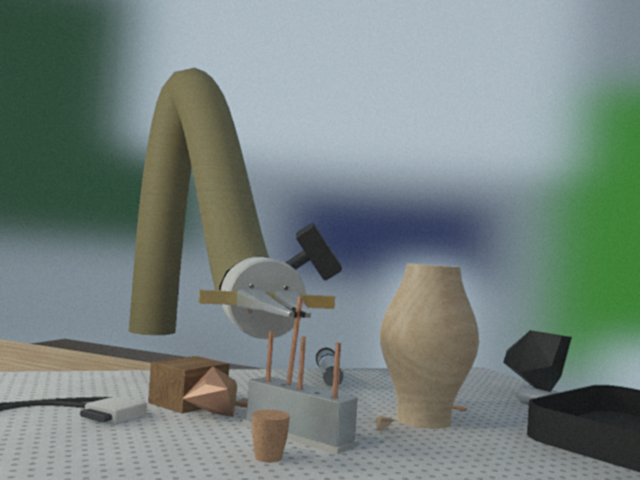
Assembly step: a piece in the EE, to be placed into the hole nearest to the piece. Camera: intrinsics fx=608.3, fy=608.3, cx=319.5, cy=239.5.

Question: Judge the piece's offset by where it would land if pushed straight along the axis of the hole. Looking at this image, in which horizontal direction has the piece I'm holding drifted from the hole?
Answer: To the right.

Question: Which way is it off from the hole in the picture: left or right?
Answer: Right

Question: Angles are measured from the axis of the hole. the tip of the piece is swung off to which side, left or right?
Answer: left
